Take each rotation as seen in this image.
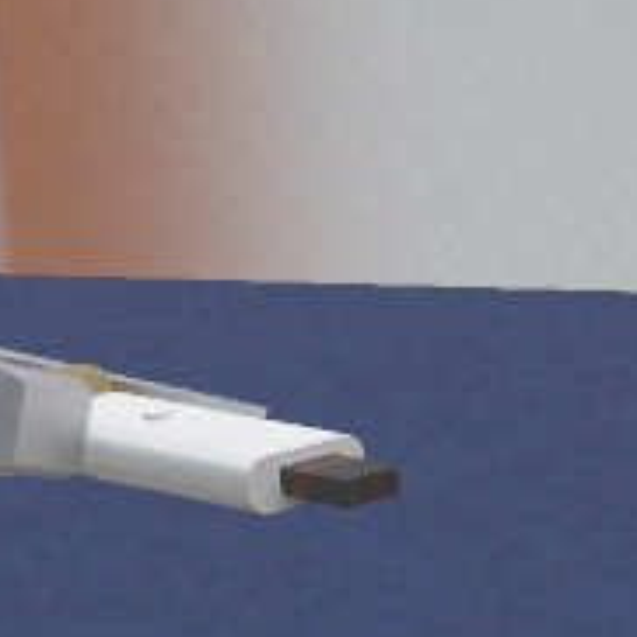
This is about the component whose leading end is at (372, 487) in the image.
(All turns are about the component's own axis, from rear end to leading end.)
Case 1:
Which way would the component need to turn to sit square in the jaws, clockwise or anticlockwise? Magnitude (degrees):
18.0 degrees clockwise
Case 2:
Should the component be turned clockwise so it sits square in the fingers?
yes
